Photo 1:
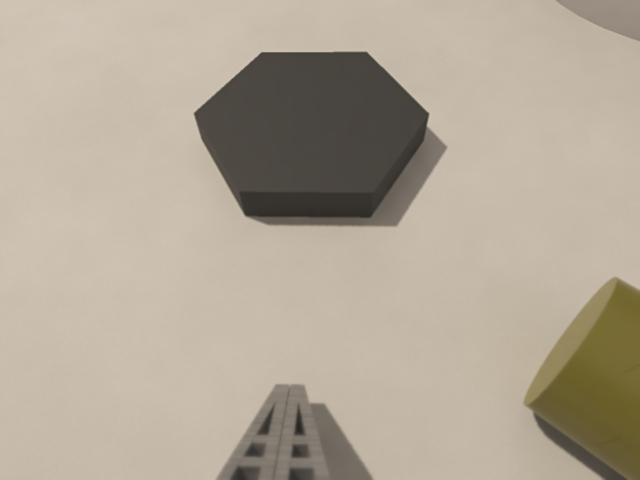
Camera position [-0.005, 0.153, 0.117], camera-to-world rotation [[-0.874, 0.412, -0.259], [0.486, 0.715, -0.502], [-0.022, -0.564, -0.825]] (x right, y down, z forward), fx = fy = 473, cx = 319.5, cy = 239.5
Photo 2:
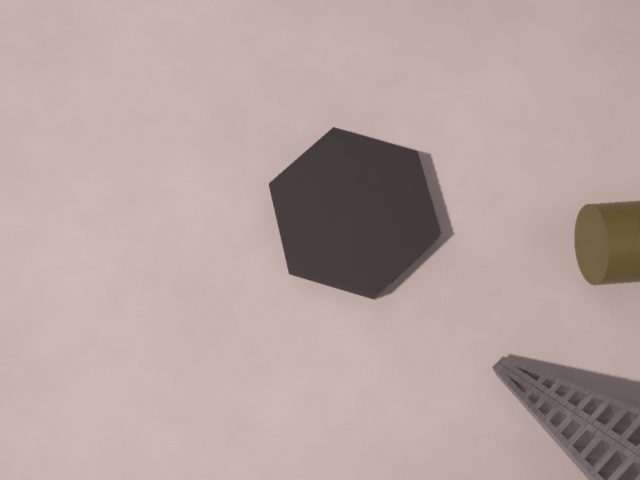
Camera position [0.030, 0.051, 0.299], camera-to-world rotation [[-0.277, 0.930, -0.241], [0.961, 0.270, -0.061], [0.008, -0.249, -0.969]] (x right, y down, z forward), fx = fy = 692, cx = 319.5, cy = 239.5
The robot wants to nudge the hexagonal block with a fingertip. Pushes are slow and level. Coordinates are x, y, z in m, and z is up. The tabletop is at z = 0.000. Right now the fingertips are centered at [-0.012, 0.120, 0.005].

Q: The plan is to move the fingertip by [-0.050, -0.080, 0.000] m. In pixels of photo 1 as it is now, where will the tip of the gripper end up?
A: [313, 121]

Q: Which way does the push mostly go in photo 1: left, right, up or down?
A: up

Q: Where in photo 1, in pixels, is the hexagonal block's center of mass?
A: [311, 127]

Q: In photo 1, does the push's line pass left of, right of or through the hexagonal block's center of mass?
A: Through it

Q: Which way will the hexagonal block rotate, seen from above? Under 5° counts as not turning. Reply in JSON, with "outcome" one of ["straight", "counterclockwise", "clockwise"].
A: {"outcome": "straight"}
